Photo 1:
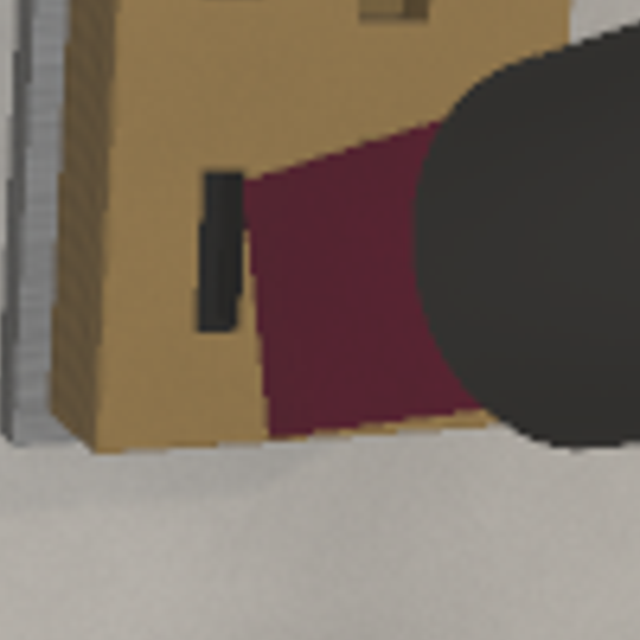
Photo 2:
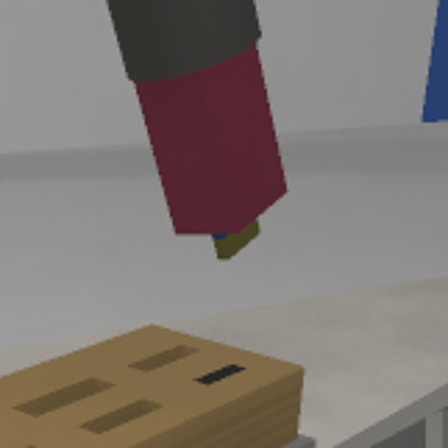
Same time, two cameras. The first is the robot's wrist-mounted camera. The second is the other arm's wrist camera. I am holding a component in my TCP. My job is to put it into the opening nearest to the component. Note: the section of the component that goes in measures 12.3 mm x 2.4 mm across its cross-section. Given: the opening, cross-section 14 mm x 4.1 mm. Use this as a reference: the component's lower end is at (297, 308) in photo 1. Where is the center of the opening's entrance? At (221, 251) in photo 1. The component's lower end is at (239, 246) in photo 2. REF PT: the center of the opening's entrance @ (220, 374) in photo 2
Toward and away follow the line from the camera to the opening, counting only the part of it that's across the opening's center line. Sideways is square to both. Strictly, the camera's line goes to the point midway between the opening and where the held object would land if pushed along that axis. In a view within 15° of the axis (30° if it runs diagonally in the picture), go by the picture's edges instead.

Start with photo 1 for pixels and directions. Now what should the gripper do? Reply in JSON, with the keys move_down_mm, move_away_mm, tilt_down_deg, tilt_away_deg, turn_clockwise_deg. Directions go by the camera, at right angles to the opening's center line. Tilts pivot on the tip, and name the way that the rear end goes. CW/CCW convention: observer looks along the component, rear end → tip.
{"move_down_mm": -1.2, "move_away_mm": 2.3, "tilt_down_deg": 18, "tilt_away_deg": -1, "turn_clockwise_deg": 3}

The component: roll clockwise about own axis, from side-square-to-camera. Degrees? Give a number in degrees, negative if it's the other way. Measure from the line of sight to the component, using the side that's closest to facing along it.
+5.1
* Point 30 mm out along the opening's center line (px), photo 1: (341, 314)
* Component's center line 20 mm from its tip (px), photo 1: (436, 278)
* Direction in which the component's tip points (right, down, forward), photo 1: [-0.59, 0.26, 0.76]
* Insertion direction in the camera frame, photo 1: [-0.46, 0.00, 0.89]
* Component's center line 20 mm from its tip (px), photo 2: (215, 147)
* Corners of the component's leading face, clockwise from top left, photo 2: (219, 260), (250, 233), (259, 233), (228, 260)
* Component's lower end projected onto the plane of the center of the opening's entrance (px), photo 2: (230, 377)
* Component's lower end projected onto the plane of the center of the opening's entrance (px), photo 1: (192, 251)

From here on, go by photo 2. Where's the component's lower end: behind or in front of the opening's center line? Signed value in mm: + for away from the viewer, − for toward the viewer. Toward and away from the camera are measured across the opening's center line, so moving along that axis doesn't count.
-1.5

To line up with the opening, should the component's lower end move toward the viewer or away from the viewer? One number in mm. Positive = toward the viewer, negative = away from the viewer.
-1.5
